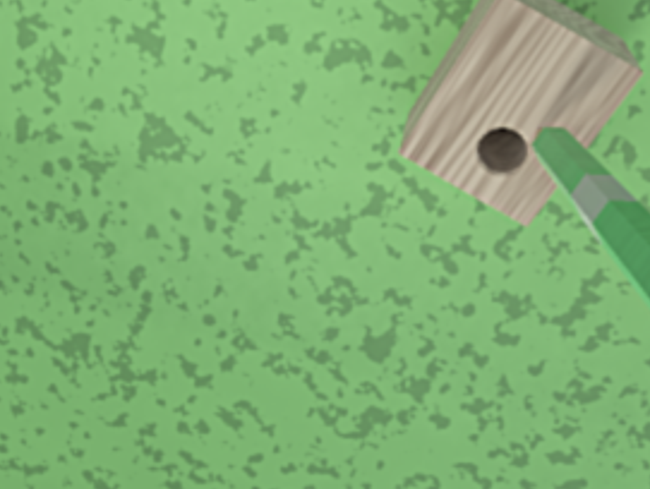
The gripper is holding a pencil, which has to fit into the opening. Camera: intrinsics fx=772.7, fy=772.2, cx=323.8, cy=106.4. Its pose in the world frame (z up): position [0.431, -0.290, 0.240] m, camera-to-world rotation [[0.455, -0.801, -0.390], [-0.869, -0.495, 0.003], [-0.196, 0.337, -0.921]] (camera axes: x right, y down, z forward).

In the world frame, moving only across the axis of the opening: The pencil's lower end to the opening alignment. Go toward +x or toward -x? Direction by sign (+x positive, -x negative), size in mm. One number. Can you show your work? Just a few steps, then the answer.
Move to the right ≈ -10.4 mm, along [0.61, -0.79, 0.00]
Move away from the viewer ≈ 5.6 mm, along [-0.79, -0.61, 0.00]
x: -10.4 × 0.61 + 5.6 × -0.79 = -10.8 mm
Final answer: -10.8
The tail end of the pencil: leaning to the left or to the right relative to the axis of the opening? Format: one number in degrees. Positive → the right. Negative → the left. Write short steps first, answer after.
Leading end at (539, 129)
50 mm back along its center line: (592, 191)
If it were straight, that would be at (553, 214)
The difference has a component of 41.3 px to the right
At about 4.9 px/mm, that's 41.3 / 4.9 = 8.4 mm
Its tail end leans asin(8.4 / 50) = 10° that way, so its leading end points to the left
Final answer: 10
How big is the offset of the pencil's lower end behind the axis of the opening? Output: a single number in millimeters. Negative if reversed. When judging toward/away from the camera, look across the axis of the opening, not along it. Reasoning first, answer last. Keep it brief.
Leading end at (539, 129), opening at (502, 151)
Gap along the axis ≈ 0.2 mm
Pushed straight in, it lands at (539, 129)
Its miss has a component of 18.9 px toward the viewer
Scale that way ≈ 3.34 px/mm
Offset = 18.9 / 3.34 = 5.7 mm
Final answer: -5.7
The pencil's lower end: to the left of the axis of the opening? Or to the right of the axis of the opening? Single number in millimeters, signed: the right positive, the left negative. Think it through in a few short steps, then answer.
Leading end at (539, 129), opening at (502, 151)
Gap along the axis ≈ 0.2 mm
Pushed straight in, it lands at (539, 129)
Its miss has a component of 38.5 px to the right
Scale that way ≈ 3.71 px/mm
Offset = 38.5 / 3.71 = 10.4 mm
Final answer: 10.4
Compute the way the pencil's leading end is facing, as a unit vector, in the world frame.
[-0.17, 0.08, -0.98]
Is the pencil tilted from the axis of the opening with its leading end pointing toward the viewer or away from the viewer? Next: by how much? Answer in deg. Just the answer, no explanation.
Away, 5°
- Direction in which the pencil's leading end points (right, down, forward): [0.04, -0.23, 0.97]
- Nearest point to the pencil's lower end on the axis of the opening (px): (502, 151)
